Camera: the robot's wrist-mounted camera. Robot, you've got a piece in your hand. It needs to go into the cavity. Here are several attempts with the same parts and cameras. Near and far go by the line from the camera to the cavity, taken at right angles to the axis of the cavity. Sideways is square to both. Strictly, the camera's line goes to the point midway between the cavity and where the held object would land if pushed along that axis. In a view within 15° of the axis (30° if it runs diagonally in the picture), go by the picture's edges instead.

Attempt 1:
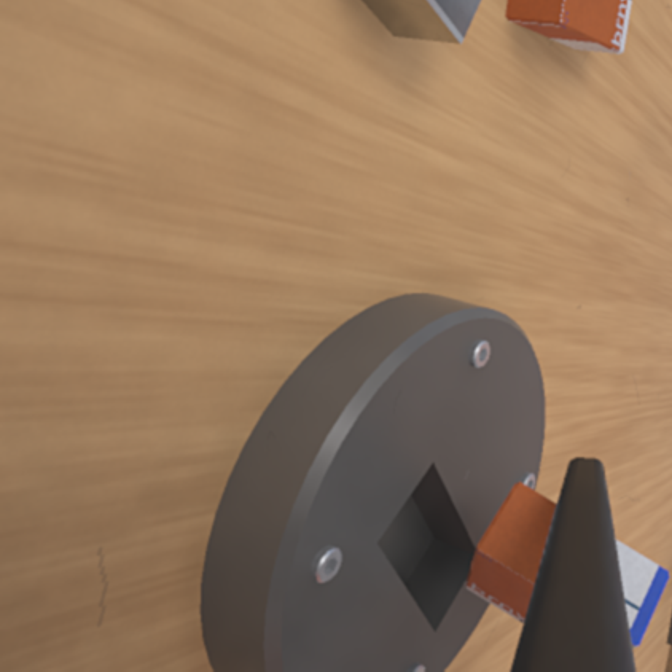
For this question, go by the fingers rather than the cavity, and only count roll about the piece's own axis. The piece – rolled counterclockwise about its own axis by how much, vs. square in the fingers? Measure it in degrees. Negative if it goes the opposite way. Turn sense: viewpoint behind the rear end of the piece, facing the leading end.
31

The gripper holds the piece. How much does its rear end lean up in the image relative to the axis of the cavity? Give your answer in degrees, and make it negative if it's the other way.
-9

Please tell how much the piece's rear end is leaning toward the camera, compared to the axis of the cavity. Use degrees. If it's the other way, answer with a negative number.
-22

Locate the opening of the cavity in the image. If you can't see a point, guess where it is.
(434, 550)

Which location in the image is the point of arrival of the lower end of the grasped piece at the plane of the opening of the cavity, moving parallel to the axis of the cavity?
(445, 519)

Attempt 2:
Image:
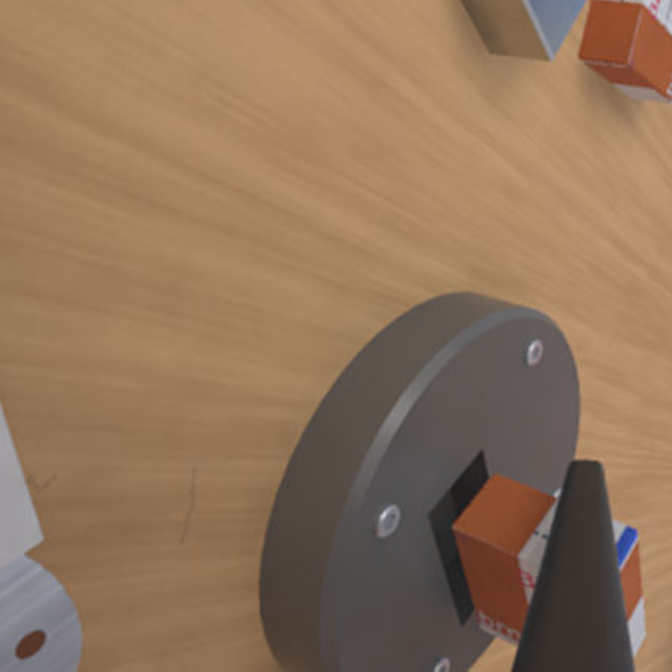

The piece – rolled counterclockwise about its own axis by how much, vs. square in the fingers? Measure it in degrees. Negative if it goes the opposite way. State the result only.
16

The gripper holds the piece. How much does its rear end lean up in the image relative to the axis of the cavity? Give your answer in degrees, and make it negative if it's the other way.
0

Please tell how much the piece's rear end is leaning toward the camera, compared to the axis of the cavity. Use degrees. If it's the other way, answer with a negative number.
0

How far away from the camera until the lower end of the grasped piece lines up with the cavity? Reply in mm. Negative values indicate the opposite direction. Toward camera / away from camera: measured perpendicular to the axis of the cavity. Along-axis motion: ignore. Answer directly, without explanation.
-0.7

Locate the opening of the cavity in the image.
(471, 540)

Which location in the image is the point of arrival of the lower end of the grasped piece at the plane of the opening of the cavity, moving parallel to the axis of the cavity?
(471, 545)
